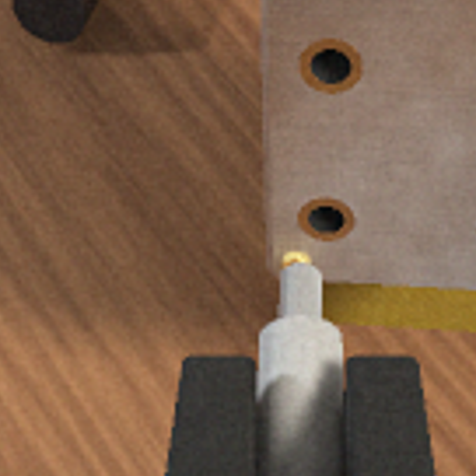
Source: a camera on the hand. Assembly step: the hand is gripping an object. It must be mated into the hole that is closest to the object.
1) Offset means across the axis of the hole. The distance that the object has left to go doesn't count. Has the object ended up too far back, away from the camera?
Yes
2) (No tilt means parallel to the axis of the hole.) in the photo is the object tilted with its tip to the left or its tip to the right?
left
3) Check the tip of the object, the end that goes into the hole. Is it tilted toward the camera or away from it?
Toward the camera
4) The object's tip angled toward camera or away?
toward
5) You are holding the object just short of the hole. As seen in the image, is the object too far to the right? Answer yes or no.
No
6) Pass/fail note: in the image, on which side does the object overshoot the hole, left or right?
Left
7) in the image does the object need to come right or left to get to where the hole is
right
